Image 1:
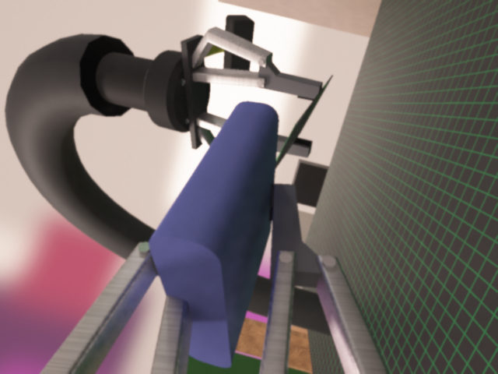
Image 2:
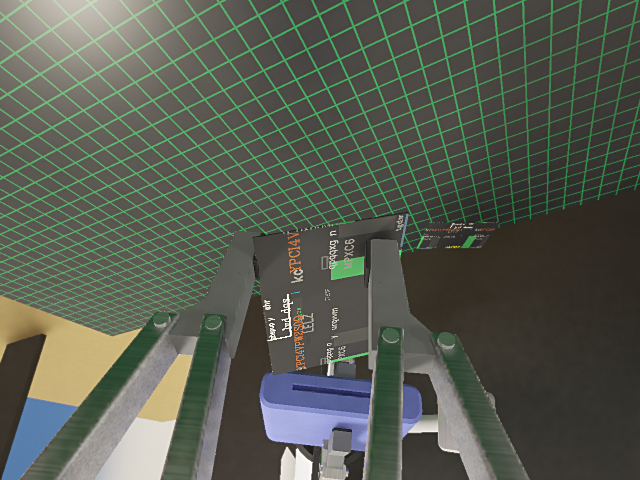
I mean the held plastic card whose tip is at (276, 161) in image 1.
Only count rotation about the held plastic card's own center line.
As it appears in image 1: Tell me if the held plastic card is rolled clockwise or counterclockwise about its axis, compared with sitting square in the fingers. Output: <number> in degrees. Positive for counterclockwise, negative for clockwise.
-19

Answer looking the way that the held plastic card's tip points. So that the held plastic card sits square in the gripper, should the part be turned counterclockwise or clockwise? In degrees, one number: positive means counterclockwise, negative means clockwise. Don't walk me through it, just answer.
-19

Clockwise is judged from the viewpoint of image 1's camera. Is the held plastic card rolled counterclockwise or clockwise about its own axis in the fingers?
clockwise

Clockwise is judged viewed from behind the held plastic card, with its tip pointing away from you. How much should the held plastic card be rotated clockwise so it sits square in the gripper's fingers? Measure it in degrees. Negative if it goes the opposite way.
19
